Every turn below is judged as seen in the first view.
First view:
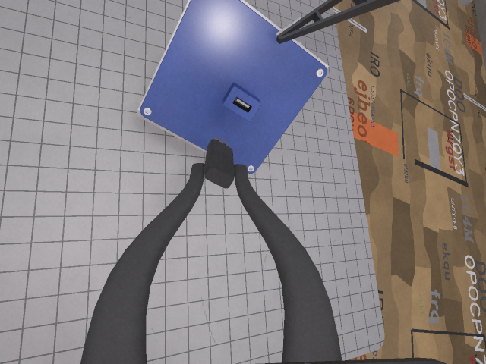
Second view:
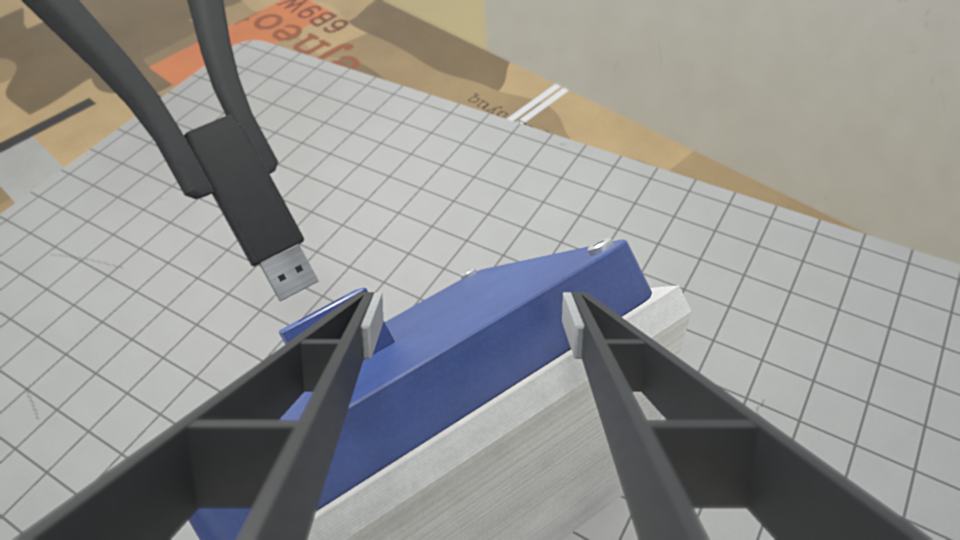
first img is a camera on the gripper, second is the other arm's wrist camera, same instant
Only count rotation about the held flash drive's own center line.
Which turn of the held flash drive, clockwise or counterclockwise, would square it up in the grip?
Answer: counterclockwise

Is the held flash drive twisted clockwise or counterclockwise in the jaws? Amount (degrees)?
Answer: clockwise, 28.5°
